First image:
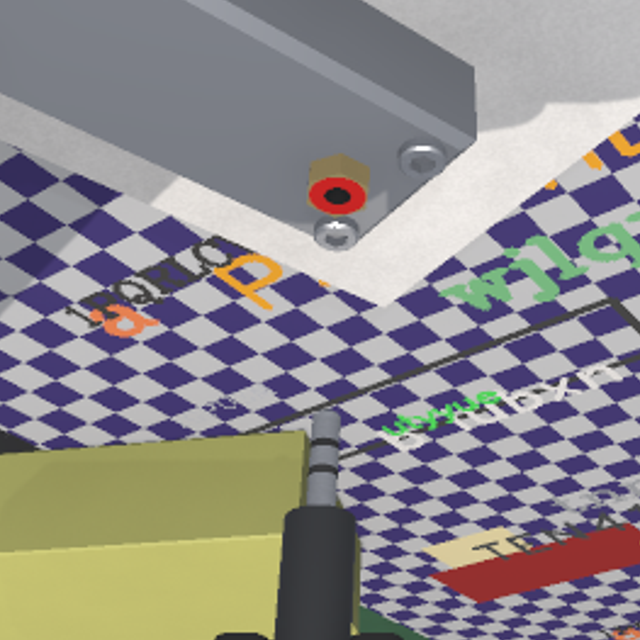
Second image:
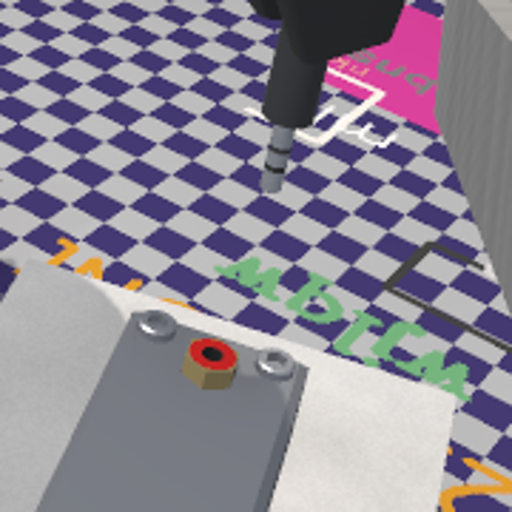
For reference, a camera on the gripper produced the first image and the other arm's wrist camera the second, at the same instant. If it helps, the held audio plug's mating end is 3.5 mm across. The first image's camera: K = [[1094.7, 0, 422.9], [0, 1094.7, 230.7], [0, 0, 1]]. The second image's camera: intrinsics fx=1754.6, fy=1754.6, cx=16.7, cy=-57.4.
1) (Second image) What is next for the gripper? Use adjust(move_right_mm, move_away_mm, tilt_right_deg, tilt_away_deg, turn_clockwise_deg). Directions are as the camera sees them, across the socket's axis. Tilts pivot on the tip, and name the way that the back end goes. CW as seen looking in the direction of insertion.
adjust(-2.9, -1.9, 0, 0, 0)
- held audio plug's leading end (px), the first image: (326, 413)
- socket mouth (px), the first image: (337, 196)
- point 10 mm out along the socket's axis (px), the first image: (333, 252)
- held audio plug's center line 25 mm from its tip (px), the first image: (314, 614)
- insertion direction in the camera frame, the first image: [0.00, -0.78, 0.63]
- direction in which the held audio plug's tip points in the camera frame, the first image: [0.00, -0.78, 0.63]
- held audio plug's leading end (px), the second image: (269, 189)
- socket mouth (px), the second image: (212, 354)
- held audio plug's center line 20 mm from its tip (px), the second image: (295, 82)
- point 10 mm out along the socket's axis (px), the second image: (224, 306)
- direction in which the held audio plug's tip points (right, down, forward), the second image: [-0.14, 0.89, 0.43]
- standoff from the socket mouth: 3.27 cm
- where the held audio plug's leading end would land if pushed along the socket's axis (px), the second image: (231, 352)
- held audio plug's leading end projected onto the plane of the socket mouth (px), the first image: (339, 211)
